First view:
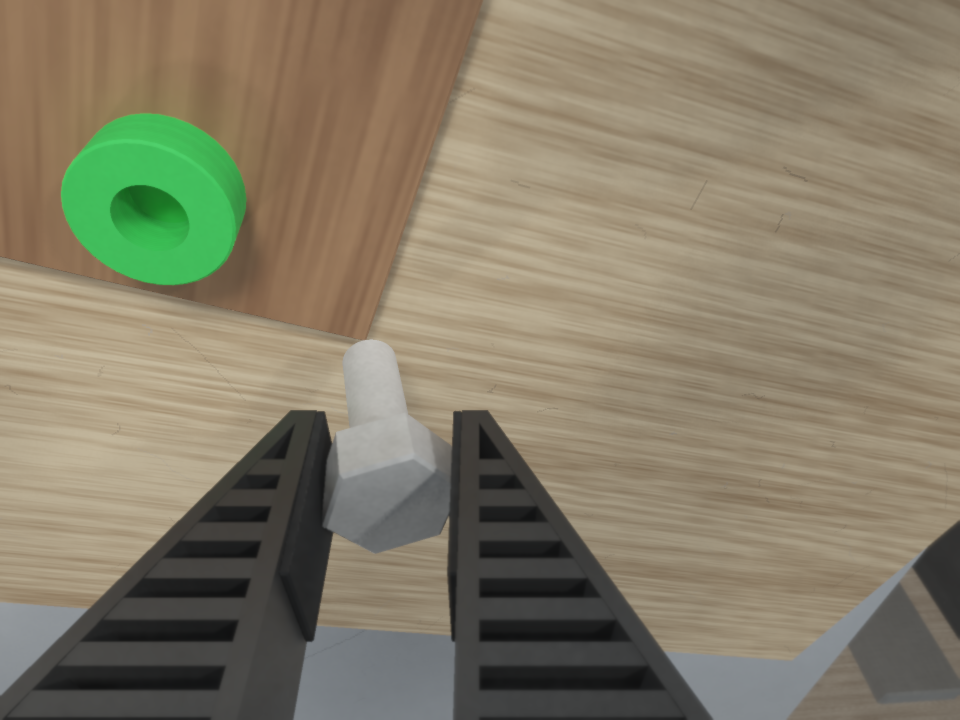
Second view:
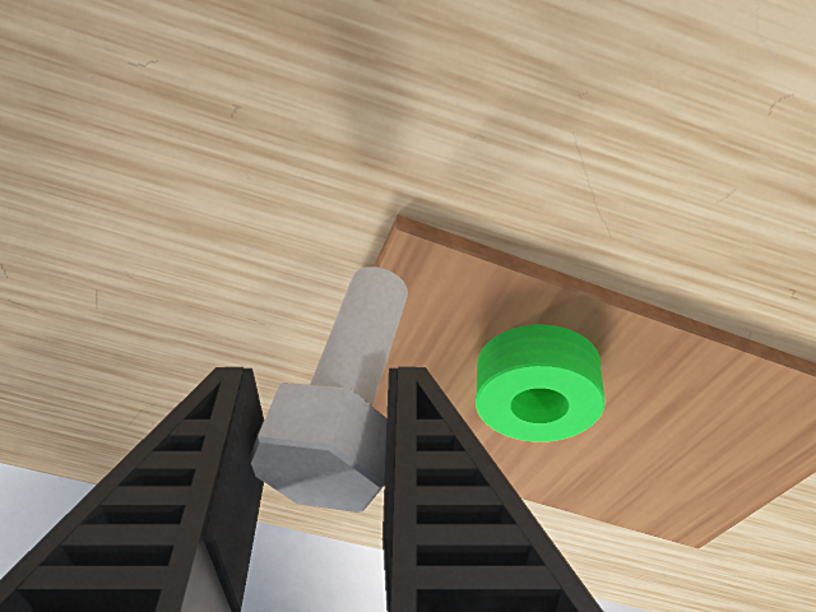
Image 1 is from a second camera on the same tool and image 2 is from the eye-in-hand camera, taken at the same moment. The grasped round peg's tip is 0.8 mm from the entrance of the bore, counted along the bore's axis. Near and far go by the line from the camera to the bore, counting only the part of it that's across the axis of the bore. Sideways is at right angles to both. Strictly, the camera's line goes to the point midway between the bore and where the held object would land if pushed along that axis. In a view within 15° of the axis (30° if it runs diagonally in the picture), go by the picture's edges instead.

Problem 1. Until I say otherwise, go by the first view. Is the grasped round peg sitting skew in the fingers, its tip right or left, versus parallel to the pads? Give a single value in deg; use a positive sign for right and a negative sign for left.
-13
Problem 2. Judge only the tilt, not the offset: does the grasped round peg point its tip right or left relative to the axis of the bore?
Left
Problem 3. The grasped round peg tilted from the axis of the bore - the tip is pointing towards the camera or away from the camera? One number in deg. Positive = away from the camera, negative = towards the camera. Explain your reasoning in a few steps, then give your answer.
Tip at [369, 361]
30 mm back along its center line: [390, 490]
If it were straight, that would be at [361, 504]
The difference has a component of 17.3 px towards the camera
At about 4.96 px/mm, that's 17.3 / 4.96 = 3.5 mm
Its rear end leans asin(3.5 / 30) = 7° that way, so its tip points away from the camera
=> 7
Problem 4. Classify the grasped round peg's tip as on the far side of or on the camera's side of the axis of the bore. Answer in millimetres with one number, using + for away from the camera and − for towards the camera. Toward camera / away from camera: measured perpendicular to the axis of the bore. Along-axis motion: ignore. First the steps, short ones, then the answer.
The first view: tip at [369, 361], bore at [150, 219]
The second view: tip at [379, 287], bore at [539, 406]
Let g be the gap along the axis, d the offset away from the first view's camera, and s the offset to the right in the first view
s ≈ 36.4 mm
In the first view it looks 3.8 mm out along the axis: 0.56 g + 0.79 d - 0.24 s = 3.8
In the second view it looks -18.5 mm out along the axis: 0.79 g - 0.53 d - 0.3 s = -18.5
Solving: g = 0.7 mm, d = 15.4 mm
=> 15.4
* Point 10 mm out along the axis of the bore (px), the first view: [128, 256]
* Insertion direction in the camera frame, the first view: [-0.09, -0.65, 0.76]
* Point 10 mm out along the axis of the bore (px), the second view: [541, 453]
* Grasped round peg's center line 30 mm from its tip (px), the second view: [320, 456]
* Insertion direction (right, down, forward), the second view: [0.09, -0.71, 0.70]
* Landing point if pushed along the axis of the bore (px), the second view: [380, 284]
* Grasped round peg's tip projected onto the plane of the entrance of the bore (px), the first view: [369, 358]
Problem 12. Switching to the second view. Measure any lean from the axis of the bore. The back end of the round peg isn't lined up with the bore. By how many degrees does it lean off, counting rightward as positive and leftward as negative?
-8°
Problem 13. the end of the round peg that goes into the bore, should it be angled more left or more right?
left
